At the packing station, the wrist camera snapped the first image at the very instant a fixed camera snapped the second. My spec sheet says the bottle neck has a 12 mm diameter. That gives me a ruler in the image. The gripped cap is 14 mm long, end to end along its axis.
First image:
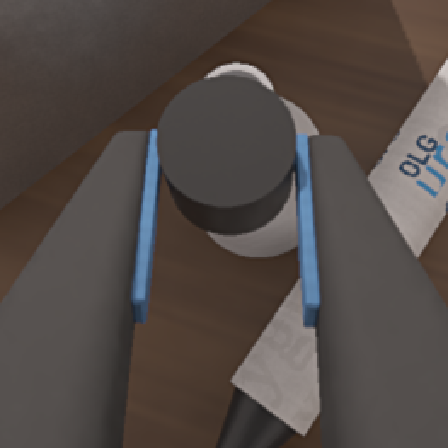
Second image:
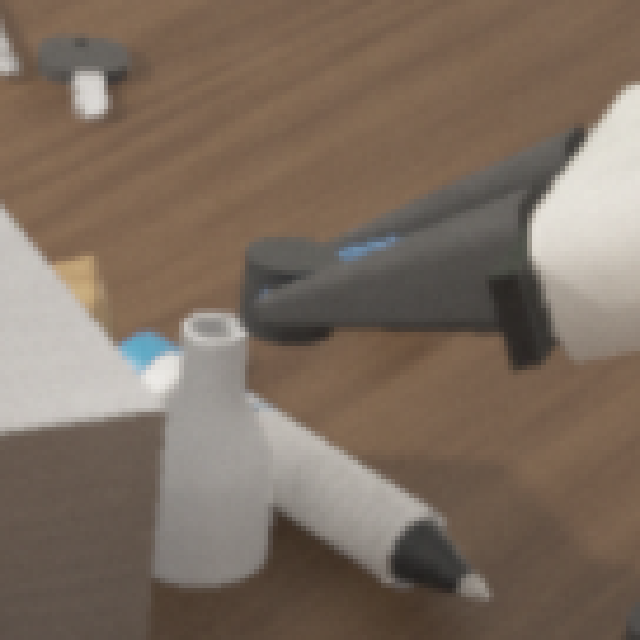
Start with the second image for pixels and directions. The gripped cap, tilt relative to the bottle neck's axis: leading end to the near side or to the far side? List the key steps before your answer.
If it were straight, the gripped cap would be seen about 63° from end-on
It's seen about 67° from end-on
Its back end leans 67 - 63 = 4° to the far side, so its leading end points to the near side
Final answer: near side
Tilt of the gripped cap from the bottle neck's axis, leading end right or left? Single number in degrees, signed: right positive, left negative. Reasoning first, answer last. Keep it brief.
Leading end at [285, 327]
10 mm back along its center line: [291, 276]
If it were straight, that would be at [290, 278]
The difference has a component of 1.2 px right
At about 5.54 px/mm, that's 1.2 / 5.54 = 0.2 mm
Its back end leans asin(0.2 / 10) = 1° that way, so its leading end points left
Final answer: -1
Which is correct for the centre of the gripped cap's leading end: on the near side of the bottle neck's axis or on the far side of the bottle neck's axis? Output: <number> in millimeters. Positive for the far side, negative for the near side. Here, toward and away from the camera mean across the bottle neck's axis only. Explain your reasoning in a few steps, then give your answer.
The second image: leading end at [285, 327], bottle neck at [216, 327]
The first image: leading end at [230, 175], bottle neck at [234, 99]
Let g be the gap along the axis, d the offset away from the second image's camera, and s the offset to the right in the second image
s ≈ 12.5 mm
In the second image it looks 0.9 mm out along the axis: 0.89 g + 0.45 d = 0.9
In the first image it looks -3.3 mm across the axis (right is positive): 1.0 d - 0.01 s = -3.3
Solving: g = 2.6 mm, d = -3.2 mm
Final answer: -3.2
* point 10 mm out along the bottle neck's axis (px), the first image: [226, 70]
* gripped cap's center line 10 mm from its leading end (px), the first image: [227, 150]
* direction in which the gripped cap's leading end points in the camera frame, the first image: [0.06, 0.38, 0.92]
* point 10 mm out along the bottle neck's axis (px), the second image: [220, 278]
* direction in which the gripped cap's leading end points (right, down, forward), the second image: [-0.16, 0.95, 0.27]
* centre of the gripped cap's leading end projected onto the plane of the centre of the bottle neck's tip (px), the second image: [284, 340]
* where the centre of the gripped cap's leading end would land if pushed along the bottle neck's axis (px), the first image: [232, 181]
